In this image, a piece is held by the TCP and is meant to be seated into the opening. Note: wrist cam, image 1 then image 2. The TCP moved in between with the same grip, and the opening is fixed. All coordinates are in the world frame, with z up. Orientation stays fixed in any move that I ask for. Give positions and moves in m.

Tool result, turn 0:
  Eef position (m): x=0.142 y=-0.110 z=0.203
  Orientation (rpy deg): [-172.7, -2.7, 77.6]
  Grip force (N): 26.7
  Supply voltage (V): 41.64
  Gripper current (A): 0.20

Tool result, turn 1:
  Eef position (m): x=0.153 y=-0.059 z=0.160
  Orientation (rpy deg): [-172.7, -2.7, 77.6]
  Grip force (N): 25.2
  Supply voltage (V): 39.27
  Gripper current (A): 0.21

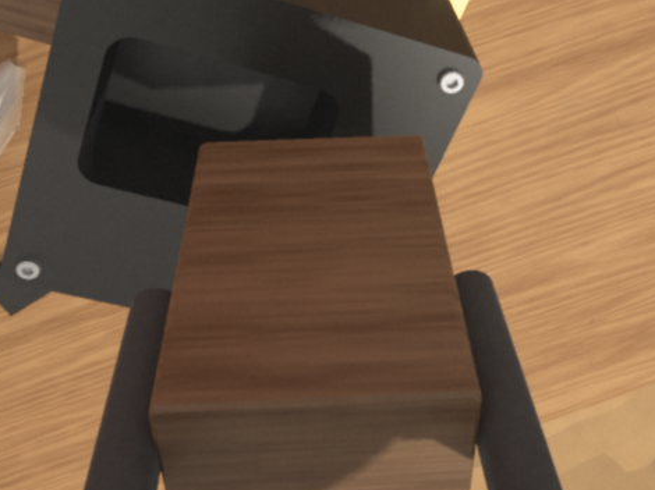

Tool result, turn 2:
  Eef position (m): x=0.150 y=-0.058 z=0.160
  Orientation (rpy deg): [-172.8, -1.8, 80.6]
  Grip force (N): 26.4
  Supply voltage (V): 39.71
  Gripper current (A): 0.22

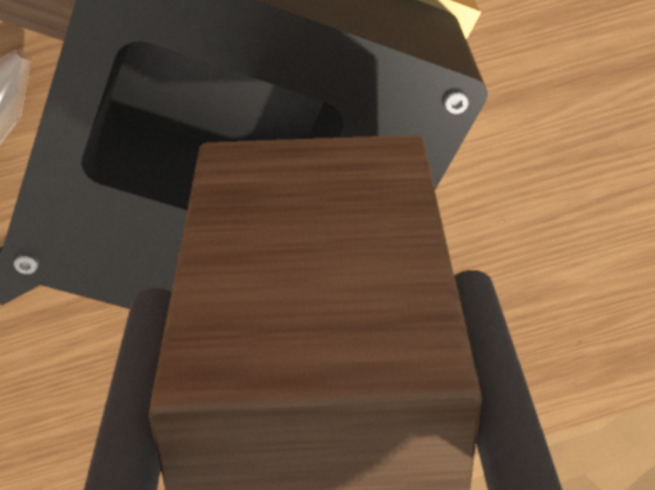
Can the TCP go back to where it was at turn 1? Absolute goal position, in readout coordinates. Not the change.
x=0.153 y=-0.059 z=0.160
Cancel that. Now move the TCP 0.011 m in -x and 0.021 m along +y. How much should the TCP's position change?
x=-0.011 y=0.021 z=0.000
